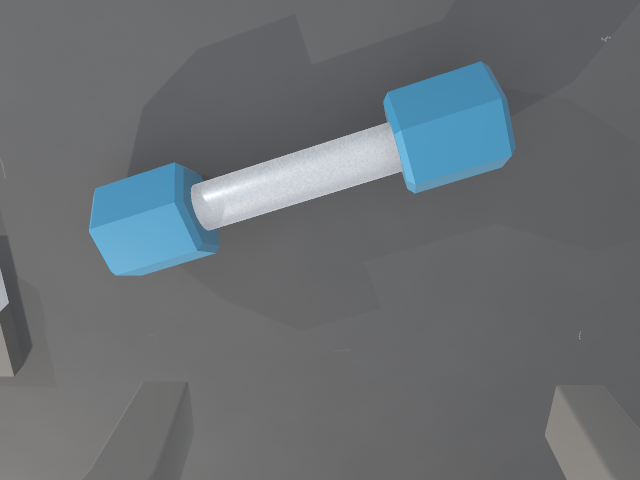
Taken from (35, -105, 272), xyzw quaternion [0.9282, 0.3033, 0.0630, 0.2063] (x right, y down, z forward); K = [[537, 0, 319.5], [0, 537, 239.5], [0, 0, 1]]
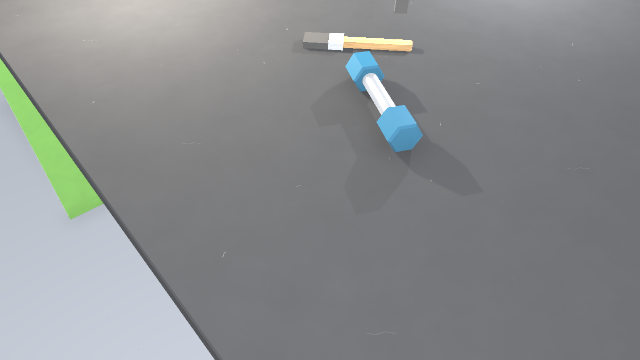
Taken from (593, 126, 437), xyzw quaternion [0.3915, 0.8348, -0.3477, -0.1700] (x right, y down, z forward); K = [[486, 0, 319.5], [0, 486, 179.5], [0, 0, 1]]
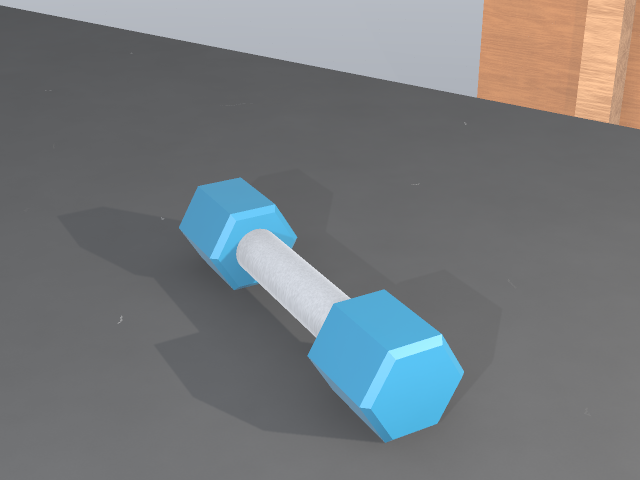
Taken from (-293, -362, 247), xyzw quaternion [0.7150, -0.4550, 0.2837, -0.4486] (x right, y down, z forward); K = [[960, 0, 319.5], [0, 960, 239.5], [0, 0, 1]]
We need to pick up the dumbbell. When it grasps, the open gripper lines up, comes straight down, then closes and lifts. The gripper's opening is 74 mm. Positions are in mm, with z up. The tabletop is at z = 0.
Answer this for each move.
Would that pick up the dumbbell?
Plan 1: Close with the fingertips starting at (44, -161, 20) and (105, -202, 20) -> Yes
